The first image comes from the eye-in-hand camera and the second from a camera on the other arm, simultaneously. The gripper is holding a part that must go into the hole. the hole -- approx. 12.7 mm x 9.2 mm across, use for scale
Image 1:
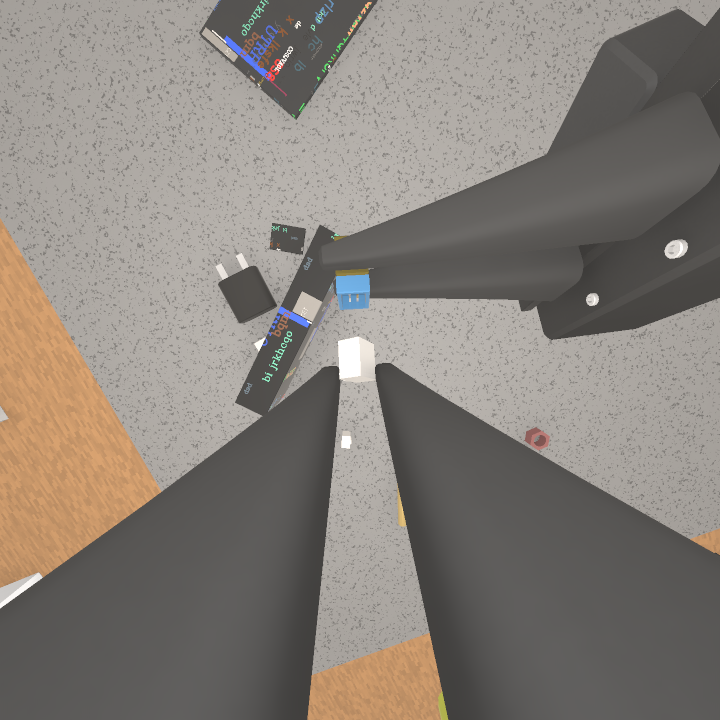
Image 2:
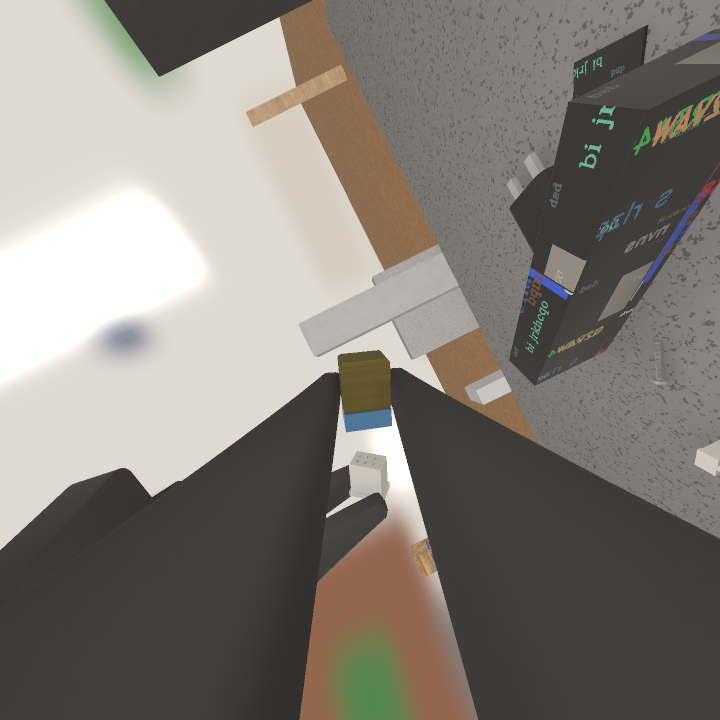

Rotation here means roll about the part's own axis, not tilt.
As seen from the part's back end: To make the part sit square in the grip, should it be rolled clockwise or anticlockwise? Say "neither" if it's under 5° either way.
clockwise

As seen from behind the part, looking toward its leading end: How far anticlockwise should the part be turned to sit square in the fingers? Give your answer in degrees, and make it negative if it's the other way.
-28.3

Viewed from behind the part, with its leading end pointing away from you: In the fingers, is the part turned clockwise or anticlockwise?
anticlockwise

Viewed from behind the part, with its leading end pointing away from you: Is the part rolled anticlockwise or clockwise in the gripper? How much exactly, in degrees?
28.3° anticlockwise
